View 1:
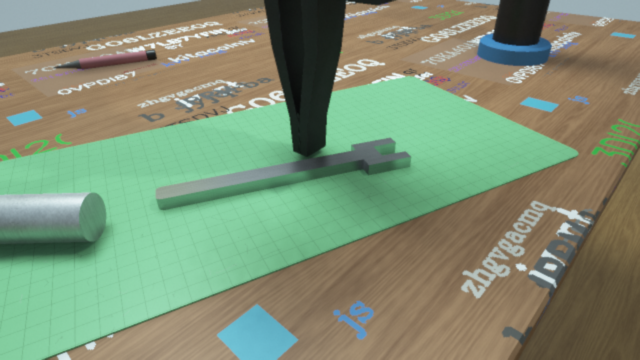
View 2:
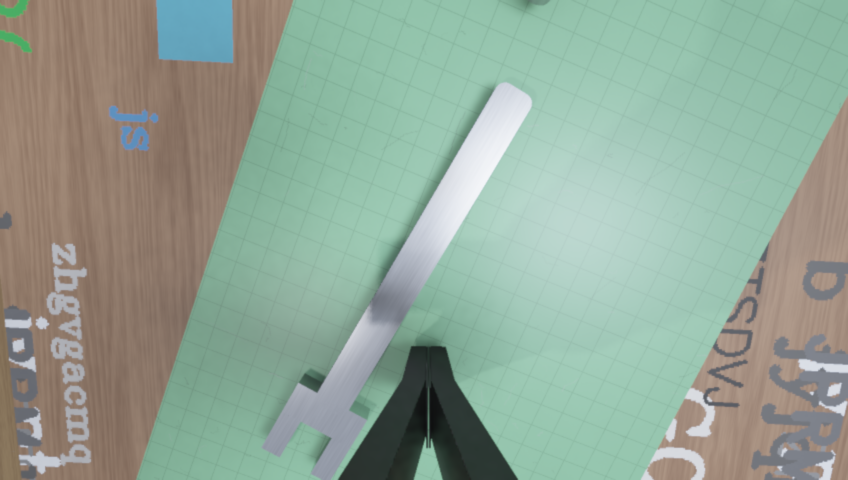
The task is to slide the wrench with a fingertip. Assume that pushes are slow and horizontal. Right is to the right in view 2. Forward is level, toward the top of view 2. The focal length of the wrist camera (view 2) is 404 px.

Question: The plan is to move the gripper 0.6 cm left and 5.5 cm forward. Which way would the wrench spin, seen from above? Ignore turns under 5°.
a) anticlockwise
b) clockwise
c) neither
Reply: a
